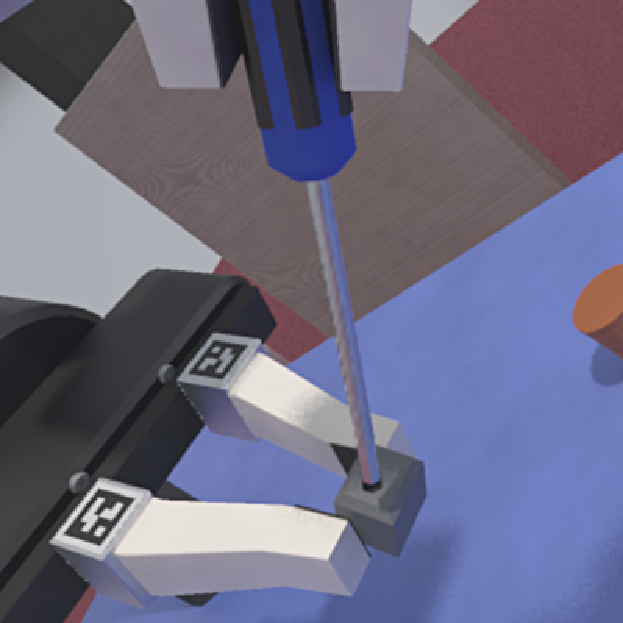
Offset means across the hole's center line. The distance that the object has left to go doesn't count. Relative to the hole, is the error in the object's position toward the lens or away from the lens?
Toward the lens
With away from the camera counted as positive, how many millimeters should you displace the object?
3.9 mm
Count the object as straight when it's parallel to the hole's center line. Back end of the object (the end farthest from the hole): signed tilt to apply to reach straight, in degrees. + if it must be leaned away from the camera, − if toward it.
-17°
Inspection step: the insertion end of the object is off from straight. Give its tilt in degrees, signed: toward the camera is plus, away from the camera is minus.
17°
